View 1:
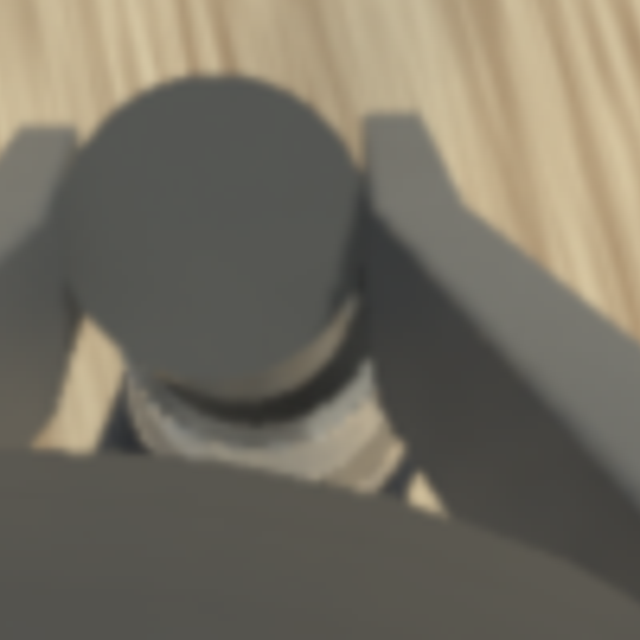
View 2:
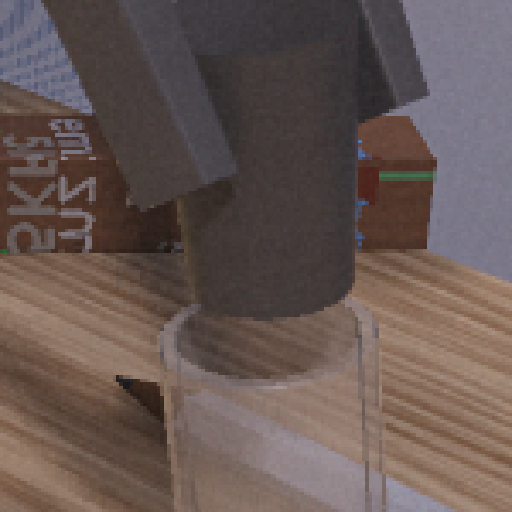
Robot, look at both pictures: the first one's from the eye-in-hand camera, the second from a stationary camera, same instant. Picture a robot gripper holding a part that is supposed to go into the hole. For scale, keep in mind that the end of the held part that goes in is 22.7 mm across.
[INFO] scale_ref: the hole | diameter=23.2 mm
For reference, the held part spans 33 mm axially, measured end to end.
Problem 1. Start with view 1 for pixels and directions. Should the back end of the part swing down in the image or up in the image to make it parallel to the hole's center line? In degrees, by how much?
up, 1 degree
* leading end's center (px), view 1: x=241, y=290
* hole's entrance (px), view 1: x=258, y=304
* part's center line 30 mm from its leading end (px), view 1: x=216, y=232
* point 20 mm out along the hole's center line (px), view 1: x=249, y=265
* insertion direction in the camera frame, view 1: [0.07, 0.27, 0.96]
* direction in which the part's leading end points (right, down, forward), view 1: [0.09, 0.25, 0.96]
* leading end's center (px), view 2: x=273, y=284
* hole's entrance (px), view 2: x=267, y=333
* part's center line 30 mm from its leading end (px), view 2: x=256, y=45
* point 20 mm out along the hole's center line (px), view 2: x=255, y=183
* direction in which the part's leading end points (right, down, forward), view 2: [0.07, 0.80, 0.59]
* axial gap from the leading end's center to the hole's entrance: 6.4 mm
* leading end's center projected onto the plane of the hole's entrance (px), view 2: x=276, y=330
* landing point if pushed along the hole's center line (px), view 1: x=244, y=302
